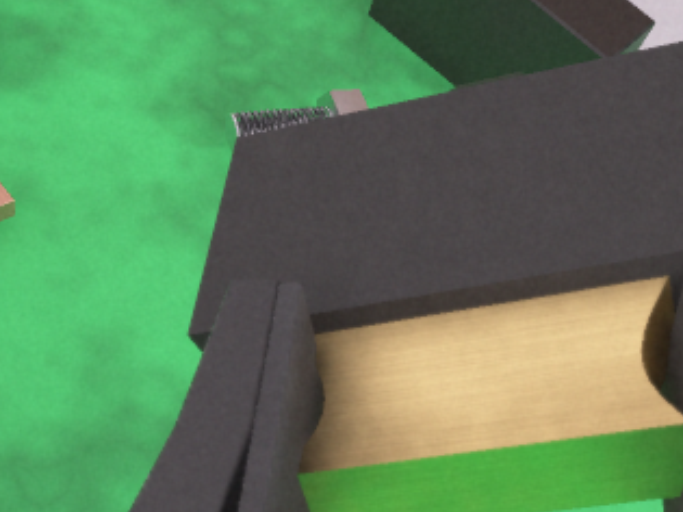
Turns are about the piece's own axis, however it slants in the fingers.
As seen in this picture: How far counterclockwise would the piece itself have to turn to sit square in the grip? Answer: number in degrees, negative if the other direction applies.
-15

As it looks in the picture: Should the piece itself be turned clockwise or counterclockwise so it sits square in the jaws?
Clockwise

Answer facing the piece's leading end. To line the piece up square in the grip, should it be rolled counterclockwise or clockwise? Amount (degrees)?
Counterclockwise, 15°
